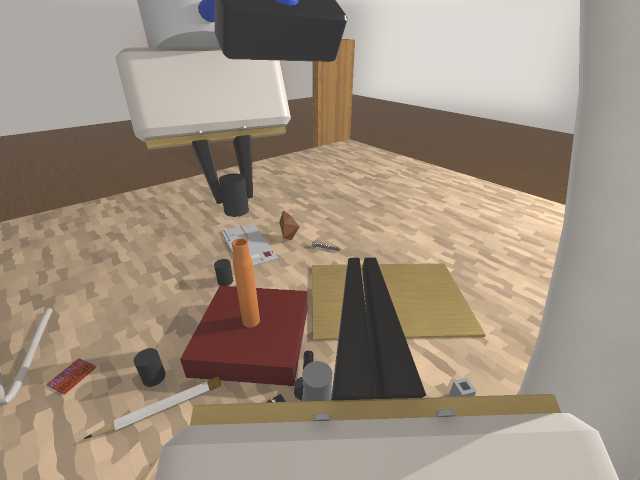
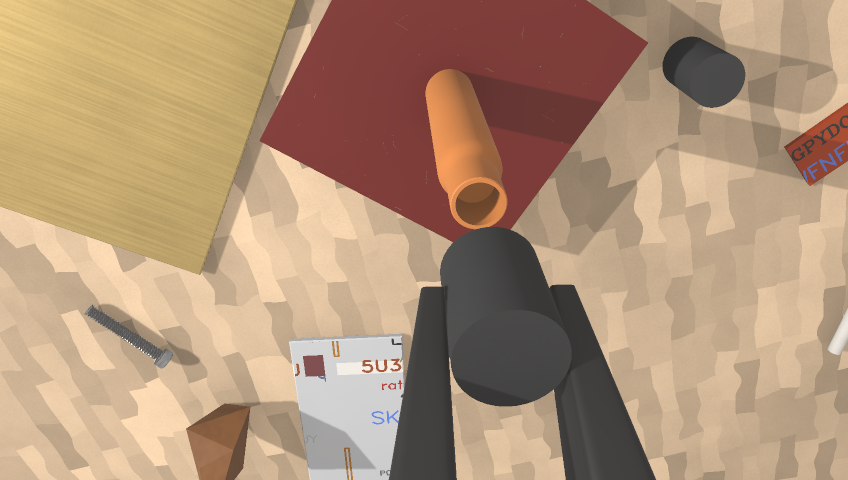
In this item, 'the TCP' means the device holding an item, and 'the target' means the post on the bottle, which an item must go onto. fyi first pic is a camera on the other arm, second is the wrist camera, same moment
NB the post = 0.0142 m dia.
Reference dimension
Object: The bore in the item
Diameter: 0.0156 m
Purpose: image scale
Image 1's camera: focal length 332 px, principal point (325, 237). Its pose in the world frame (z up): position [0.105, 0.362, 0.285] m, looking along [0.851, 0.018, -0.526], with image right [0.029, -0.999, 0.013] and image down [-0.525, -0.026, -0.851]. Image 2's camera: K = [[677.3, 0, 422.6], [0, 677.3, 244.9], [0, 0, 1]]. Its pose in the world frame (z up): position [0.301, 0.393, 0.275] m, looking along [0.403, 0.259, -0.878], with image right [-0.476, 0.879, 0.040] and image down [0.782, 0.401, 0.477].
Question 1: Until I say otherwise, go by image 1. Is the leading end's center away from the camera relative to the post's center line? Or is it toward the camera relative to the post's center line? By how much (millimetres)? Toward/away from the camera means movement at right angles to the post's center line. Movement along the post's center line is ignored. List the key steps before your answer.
Image 1: leading end at (236, 211), post at (239, 242)
Image 2: leading end at (489, 270), post at (479, 204)
Let g be the gap along the axis, d the offset away from image 1's camera, and s the offset to the right in image 1
s ≈ 1.2 mm
In image 1 it looks 26.4 mm out along the axis: 0.85 g + 0.52 d = 26.4
In image 2 it looks 13.6 mm out along the axis: 0.44 g + 0.81 d - 0.39 s = 13.6
Solving: g = 30.6 mm, d = 0.7 mm
Answer: away, 0.7 mm
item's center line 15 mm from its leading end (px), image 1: (234, 195)
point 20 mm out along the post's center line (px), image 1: (236, 222)
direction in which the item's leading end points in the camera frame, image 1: [-0.01, 0.85, 0.53]
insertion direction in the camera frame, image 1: [-0.01, 0.85, 0.53]
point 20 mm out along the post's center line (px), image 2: (489, 242)
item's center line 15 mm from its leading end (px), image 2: (499, 310)
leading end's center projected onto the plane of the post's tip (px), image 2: (473, 207)
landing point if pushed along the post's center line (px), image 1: (241, 241)
